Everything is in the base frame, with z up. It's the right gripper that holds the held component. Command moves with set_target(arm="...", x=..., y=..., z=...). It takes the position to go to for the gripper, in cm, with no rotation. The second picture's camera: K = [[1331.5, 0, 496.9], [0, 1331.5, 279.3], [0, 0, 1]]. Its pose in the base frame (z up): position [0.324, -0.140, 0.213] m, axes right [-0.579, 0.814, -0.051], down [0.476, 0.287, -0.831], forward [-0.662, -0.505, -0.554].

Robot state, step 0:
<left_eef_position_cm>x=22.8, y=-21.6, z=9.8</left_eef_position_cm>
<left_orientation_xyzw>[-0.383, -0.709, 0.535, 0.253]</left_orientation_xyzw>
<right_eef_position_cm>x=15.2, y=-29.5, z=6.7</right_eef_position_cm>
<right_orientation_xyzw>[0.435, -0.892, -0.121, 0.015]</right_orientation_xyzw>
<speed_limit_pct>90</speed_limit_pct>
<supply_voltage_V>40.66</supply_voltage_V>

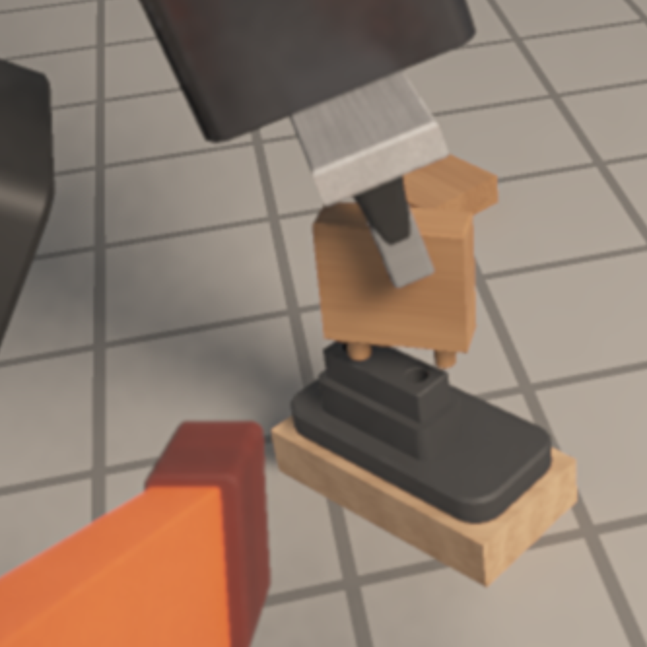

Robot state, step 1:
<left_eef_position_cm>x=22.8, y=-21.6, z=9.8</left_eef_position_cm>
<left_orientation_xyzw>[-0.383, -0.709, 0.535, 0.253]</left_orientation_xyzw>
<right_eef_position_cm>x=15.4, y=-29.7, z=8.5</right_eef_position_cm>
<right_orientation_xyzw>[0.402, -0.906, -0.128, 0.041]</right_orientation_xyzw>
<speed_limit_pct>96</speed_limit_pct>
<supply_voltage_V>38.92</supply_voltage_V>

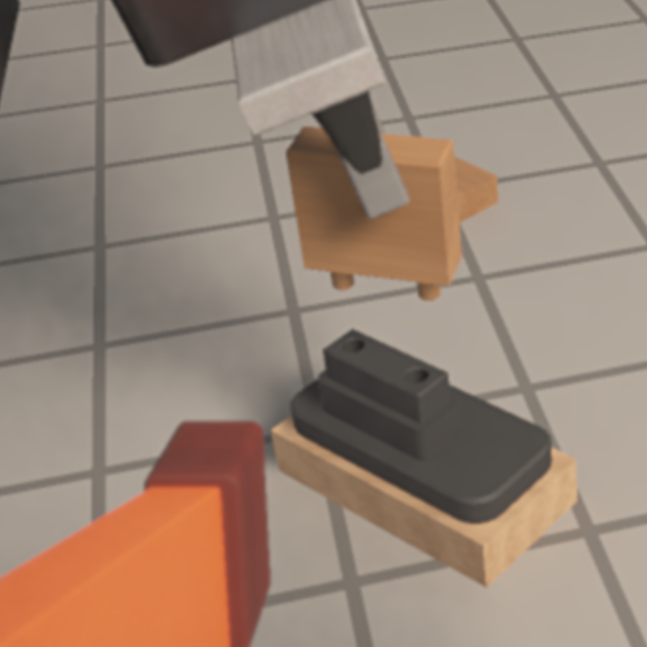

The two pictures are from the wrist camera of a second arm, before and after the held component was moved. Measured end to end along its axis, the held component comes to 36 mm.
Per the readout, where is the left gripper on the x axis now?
22.8
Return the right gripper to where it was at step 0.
set_target(arm="right", x=15.2, y=-29.5, z=6.7)
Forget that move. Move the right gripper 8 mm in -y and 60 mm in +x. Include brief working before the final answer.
Now at x=15.4, y=-29.7, z=8.5
Move by x=6.0, y=-0.8, z=0.0
x: 15.4 + 6.0 = 21.4
y: -29.7 - 0.8 = -30.5
z: 8.5 + 0.0 = 8.5
Answer: set_target(arm="right", x=21.4, y=-30.5, z=8.5)
